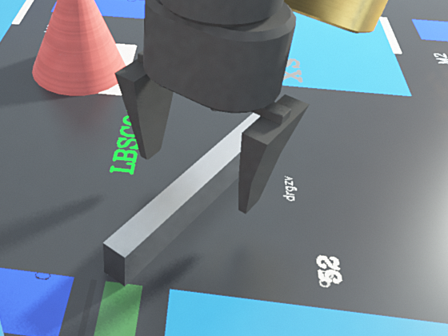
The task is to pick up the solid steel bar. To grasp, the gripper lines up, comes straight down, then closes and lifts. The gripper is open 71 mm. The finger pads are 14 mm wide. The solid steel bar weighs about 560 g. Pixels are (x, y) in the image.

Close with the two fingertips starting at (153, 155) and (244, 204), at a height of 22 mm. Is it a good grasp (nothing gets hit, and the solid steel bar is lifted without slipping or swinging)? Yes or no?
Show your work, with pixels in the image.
Way in: clear.
The fingers overlap it by 4 mm from their tips.
Width at the pads: 15 mm
Once gripped, the pads press on it head-on.
Weight: about 560 g
Center of mass: (198, 187), 2 mm horizontally from the middle of where it's gripped
The pads can hold that.
Answer: Yes
